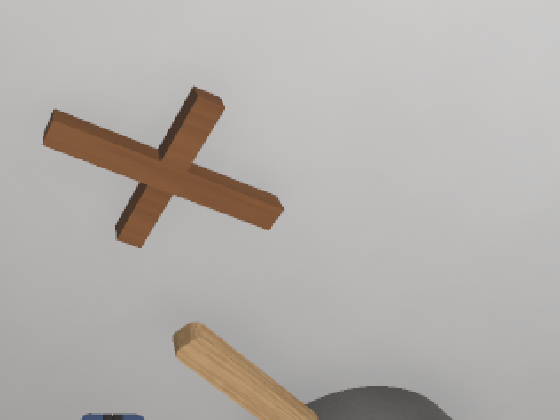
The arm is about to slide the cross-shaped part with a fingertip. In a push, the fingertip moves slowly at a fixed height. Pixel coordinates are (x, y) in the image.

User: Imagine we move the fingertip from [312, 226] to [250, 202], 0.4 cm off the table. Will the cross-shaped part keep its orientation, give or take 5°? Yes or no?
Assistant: Yes
